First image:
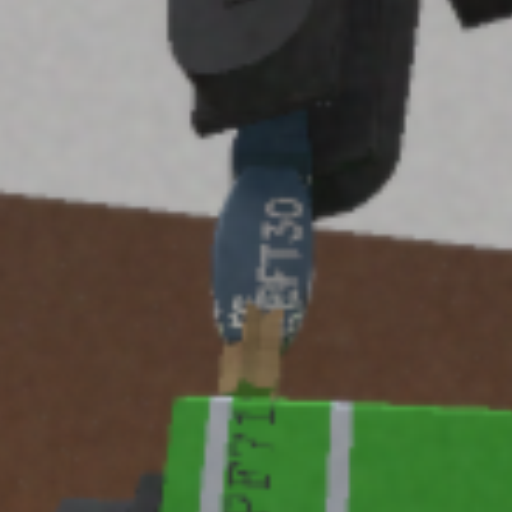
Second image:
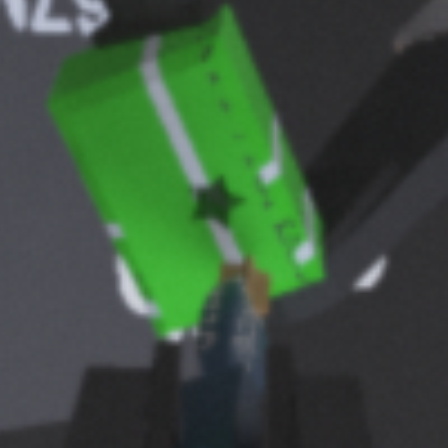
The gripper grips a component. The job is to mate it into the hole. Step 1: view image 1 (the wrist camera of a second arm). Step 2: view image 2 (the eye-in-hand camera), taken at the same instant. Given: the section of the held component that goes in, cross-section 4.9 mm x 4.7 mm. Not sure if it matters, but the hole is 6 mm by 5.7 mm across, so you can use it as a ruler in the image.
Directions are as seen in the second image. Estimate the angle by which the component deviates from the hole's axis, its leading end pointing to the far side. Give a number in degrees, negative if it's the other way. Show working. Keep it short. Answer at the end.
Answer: Leading end at (244, 275)
30 mm back along its center line: (222, 442)
If it were straight, that would be at (240, 435)
The difference has a component of 7.5 px to the far side
At about 11.21 px/mm, that's 7.5 / 11.21 = 0.7 mm
Its back end leans asin(0.7 / 30) = 1° that way, so its leading end points to the near side
Final answer: -1
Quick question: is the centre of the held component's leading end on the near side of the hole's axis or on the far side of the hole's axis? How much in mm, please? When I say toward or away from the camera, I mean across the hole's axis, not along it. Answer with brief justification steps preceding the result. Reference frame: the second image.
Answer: The second image: leading end at (244, 275), hole at (214, 202)
The first image: leading end at (251, 396), hole at (333, 439)
Let g be the gap along the axis, d the offset away from the second image's camera, and s the offset to the right in the second image
s ≈ 3.1 mm
In the second image it looks 6.7 mm out along the axis: 0.37 g + 0.93 d - 0.03 s = 6.7
In the first image it looks 3.1 mm out along the axis: 0.83 g - 0.24 d + 0.5 s = 3.1
Solving: g = 3.6 mm, d = 5.9 mm
Final answer: 5.9 mm to the far side
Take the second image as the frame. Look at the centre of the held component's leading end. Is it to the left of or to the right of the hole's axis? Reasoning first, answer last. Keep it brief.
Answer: Leading end at (244, 275), hole at (214, 202)
Gap along the axis ≈ 3.5 mm
Pushed straight in, it lands at (244, 260)
Its miss has a component of 32.6 px right
Scale that way ≈ 10.46 px/mm
Offset = 32.6 / 10.46 = 3.1 mm
Final answer: right
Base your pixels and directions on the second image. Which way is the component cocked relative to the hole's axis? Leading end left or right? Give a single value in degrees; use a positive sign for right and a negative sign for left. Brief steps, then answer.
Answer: Leading end at (244, 275)
30 mm back along its center line: (222, 442)
If it were straight, that would be at (240, 435)
The difference has a component of 17.7 px left
At about 12.9 px/mm, that's 17.7 / 12.9 = 1.4 mm
Its back end leans asin(1.4 / 30) = 3° that way, so its leading end points right
Final answer: 3
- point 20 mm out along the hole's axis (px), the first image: (343, 244)
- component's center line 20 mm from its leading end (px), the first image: (267, 215)
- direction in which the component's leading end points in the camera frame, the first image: [-0.01, 0.81, -0.59]
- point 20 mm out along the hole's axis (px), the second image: (208, 291)
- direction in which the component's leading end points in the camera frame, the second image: [0.04, -0.43, 0.90]
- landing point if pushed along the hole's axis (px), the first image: (247, 433)
